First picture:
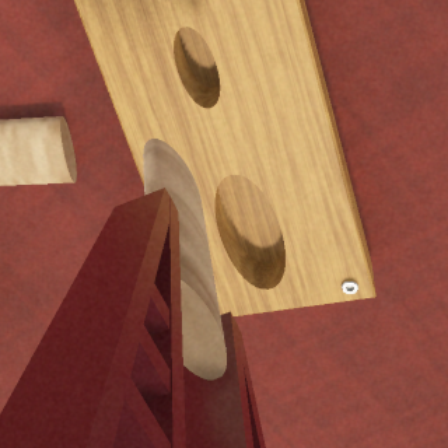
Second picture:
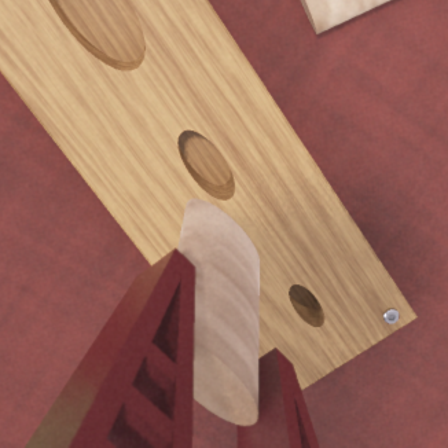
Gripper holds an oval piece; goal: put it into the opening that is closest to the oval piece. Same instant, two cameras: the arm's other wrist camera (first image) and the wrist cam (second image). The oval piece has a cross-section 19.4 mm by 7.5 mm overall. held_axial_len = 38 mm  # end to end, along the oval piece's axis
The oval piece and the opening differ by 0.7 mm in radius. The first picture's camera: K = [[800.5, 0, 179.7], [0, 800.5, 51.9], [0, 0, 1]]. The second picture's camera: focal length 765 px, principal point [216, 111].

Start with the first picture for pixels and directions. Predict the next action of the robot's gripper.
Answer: Tilt the oval piece's tail end 10 degrees left and 7 degrees away from the camera, pivoting on its tip. Twist it 7 degrees clockwise, as seen from its tail end. Move the oval piece 0.8 mm left and 1.4 mm towards the camera. Then push it straight in.
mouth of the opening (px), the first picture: [197, 68]
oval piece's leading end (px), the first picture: [173, 183]
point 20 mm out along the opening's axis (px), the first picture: [186, 112]
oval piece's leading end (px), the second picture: [223, 236]
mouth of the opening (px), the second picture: [206, 165]
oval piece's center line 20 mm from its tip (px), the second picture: [217, 302]
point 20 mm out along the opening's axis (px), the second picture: [215, 197]
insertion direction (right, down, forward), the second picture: [-0.10, -0.27, 0.96]
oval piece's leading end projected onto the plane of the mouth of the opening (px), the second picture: [203, 160]
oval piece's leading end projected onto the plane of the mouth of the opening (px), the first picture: [199, 74]
